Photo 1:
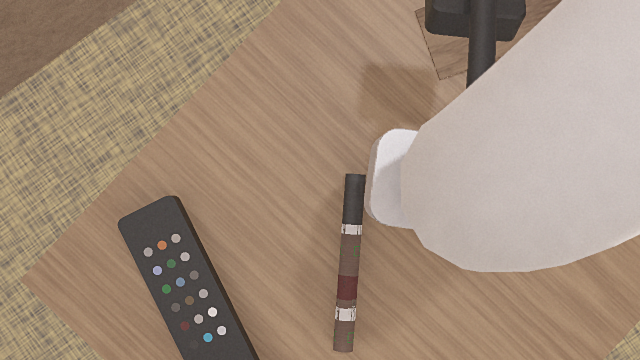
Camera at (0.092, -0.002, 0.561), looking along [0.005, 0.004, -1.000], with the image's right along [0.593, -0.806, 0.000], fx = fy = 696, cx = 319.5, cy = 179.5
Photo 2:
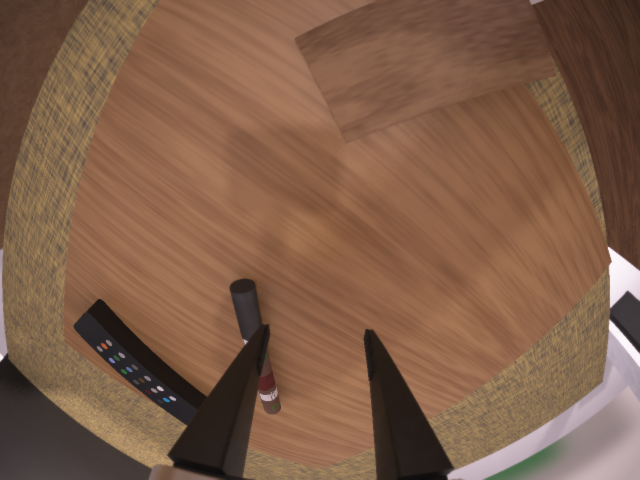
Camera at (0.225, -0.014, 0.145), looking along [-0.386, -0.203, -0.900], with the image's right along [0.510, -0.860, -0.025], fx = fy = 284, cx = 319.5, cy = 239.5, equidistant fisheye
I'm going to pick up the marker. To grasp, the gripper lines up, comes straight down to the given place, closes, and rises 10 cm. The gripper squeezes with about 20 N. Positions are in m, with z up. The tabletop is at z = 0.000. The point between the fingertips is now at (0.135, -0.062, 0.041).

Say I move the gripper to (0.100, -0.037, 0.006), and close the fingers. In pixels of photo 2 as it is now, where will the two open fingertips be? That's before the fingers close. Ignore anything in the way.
(223, 308) and (295, 314)

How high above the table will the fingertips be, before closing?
0.006 m

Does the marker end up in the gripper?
Yes

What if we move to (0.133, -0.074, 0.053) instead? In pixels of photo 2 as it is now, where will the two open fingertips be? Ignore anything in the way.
(286, 357) and (383, 360)
